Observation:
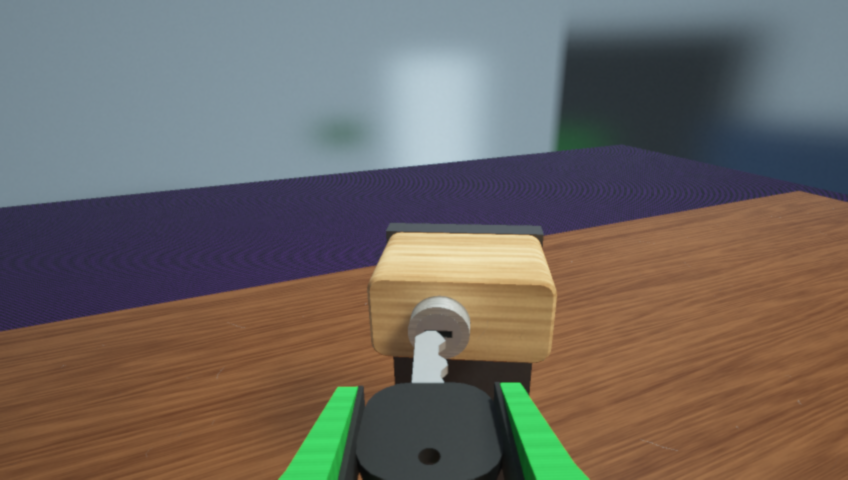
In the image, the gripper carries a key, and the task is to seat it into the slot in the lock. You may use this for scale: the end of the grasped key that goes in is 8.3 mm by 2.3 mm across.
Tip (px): [431, 334]
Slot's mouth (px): [438, 333]
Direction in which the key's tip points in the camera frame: [0.00, -0.29, 0.96]
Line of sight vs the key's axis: 29°
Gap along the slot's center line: 11.5 mm
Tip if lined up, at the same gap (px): [435, 357]
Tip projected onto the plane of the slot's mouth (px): [434, 312]
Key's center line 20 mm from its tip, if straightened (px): [423, 384]

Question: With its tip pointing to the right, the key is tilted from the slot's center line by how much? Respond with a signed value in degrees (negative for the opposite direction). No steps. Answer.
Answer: -4

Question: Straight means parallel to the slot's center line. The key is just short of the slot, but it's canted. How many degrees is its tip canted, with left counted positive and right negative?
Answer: +4°

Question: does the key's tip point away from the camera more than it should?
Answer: yes

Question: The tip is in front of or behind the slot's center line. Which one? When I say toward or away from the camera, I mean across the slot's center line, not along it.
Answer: In front

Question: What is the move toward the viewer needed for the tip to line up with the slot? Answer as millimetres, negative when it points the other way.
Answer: -7.3

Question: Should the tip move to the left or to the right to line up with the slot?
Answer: Right

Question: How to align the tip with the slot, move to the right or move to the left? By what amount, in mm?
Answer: Right, 2.1 mm
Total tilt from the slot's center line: 8°
